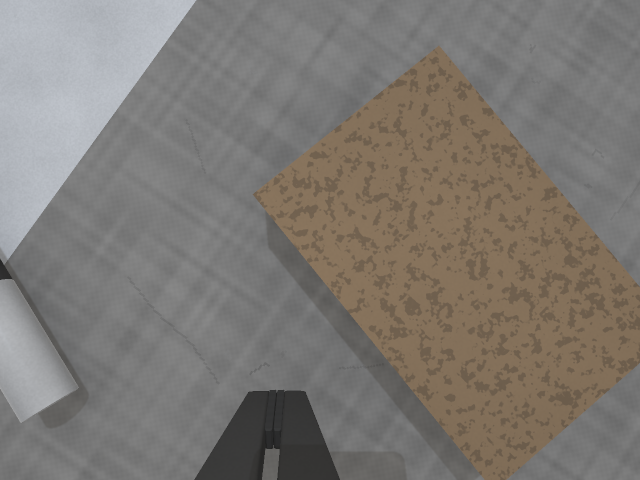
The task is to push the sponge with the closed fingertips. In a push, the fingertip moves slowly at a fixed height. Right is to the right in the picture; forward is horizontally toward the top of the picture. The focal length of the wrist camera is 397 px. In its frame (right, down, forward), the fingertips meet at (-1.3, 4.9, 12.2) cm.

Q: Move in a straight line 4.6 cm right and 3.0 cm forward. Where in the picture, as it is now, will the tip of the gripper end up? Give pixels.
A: (425, 299)

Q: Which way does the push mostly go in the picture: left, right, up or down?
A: right

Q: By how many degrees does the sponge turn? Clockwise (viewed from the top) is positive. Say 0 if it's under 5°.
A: -14

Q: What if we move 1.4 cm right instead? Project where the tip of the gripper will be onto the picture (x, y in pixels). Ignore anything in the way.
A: (321, 398)

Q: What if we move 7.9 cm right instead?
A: (531, 396)

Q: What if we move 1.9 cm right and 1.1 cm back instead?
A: (337, 433)
